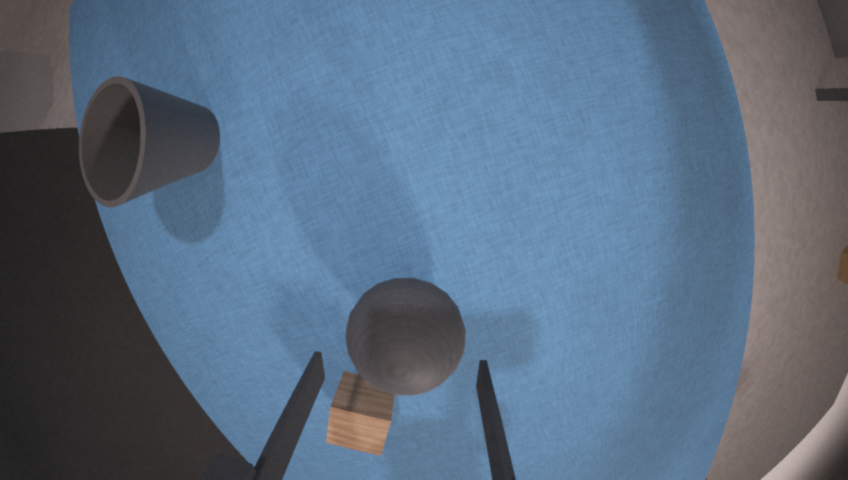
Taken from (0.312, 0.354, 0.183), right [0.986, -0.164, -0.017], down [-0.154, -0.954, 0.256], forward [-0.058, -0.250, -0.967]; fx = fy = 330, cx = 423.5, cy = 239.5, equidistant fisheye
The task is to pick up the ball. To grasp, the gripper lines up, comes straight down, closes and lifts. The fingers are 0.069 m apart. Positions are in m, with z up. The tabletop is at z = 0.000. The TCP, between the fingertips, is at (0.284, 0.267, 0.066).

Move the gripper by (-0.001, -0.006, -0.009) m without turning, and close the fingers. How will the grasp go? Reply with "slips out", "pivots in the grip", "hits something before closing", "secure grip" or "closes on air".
slips out

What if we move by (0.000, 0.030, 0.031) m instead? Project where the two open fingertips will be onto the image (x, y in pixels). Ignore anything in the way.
(273, 346) and (481, 360)

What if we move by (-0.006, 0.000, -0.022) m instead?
(325, 339) and (460, 347)

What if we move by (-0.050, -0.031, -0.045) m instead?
(287, 366) and (392, 376)

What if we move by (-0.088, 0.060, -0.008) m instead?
(157, 260) and (260, 269)

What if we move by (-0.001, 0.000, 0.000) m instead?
(321, 364) and (474, 372)

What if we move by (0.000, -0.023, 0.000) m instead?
(338, 401) and (481, 408)

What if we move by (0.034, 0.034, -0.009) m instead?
(381, 279) and (543, 283)
